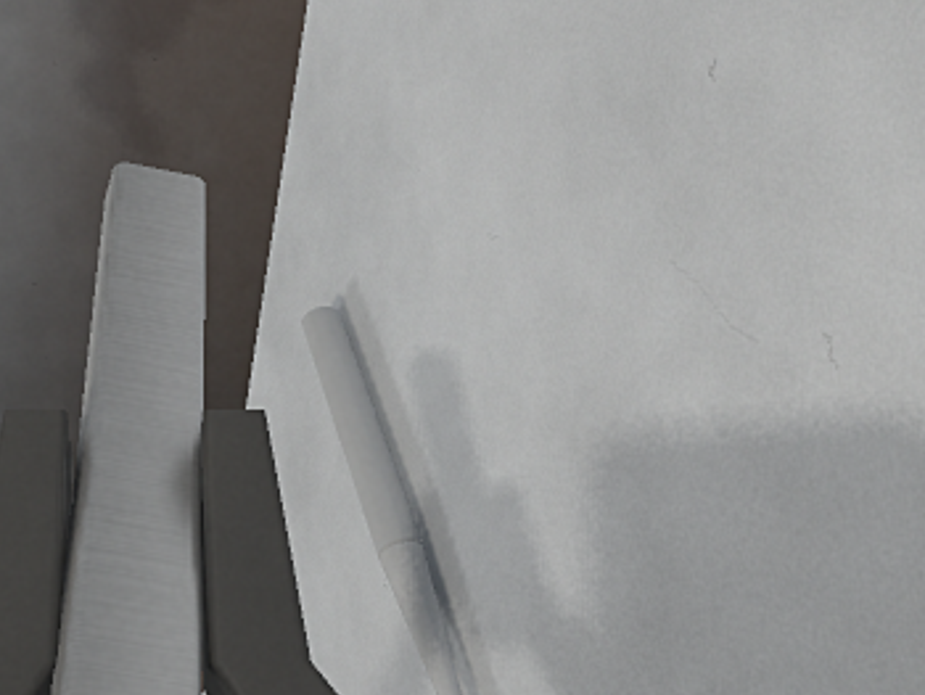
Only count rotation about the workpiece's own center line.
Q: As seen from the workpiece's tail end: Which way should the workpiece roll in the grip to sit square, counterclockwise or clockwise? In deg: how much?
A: counterclockwise, 12.4°

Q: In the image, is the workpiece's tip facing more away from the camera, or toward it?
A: away

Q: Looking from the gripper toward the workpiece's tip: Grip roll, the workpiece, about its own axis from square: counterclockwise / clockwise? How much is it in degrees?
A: clockwise, 12.4°

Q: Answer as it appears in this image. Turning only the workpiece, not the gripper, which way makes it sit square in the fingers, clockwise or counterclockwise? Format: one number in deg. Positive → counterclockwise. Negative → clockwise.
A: 12.4

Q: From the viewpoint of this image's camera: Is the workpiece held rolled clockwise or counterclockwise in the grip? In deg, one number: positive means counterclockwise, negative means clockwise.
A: -12.4
